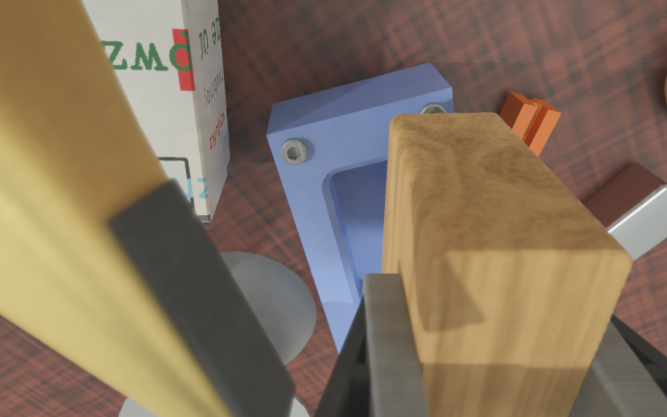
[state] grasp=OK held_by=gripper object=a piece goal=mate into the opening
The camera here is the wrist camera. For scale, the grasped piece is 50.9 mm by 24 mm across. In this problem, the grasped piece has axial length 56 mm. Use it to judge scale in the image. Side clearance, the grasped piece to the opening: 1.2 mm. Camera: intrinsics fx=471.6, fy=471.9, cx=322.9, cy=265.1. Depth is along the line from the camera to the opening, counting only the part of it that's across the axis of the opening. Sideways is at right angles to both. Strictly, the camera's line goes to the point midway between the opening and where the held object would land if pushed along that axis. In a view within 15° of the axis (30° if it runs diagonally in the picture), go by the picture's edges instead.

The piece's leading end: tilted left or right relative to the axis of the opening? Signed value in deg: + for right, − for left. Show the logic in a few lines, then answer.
Leading end at [433, 216]
50 mm back along its center line: [486, 367]
If it were straight, that would be at [498, 372]
The difference has a component of 10.4 px left
At about 6.5 px/mm, that's 10.4 / 6.5 = 1.6 mm
Its rear end leans asin(1.6 / 50) = 2° that way, so its leading end points right
Final answer: 2

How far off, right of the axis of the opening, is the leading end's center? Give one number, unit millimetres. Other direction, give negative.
12.6

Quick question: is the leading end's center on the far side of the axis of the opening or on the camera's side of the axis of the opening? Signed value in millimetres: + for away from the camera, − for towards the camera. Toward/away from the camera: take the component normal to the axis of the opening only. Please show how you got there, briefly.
Leading end at [433, 216], opening at [393, 249]
Gap along the axis ≈ 11.9 mm
Pushed straight in, it lands at [423, 194]
Its miss has a component of 42.7 px towards the camera
Scale that way ≈ 3.05 px/mm
Offset = 42.7 / 3.05 = 14.0 mm
Final answer: -14.0

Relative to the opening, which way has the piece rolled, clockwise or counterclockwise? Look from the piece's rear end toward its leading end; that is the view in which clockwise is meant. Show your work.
Across its leading end, its midline runs from [386, 217] to [480, 216]
Matched to the opening, that would run from [386, 226] to [480, 206]
So it's rolled about 13° clockwise
Final answer: clockwise

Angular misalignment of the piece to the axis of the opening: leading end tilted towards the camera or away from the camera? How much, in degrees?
2 deg away

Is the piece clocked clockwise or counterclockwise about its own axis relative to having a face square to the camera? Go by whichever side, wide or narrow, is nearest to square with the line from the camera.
clockwise
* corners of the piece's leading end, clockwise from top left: [392, 115], [499, 113], [465, 296], [381, 296]
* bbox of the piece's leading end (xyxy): [381, 113, 499, 296]
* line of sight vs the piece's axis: 31 deg
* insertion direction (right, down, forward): [-0.02, -0.58, 0.81]
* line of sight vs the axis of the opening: 35 deg
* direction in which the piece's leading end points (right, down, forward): [0.02, -0.56, 0.83]
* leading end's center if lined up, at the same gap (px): [399, 274]
